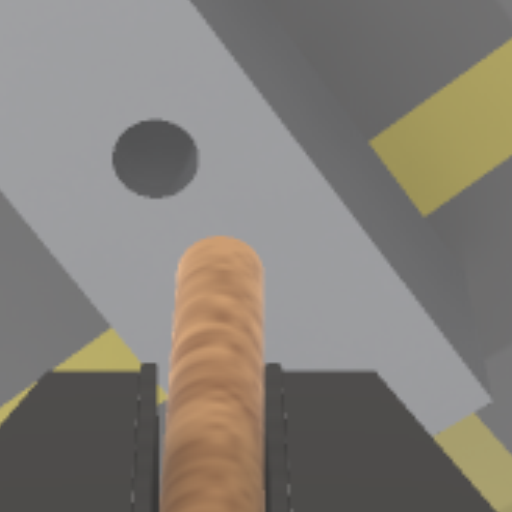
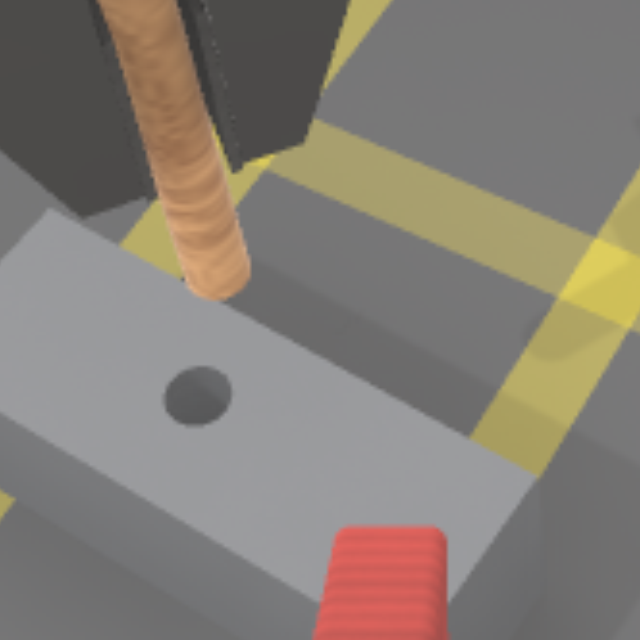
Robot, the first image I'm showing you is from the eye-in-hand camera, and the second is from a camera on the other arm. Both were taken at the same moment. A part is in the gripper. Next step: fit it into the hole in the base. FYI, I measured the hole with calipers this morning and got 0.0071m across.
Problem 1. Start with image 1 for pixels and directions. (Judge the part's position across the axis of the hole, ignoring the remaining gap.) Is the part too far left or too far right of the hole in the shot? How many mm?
Right, 5.4 mm
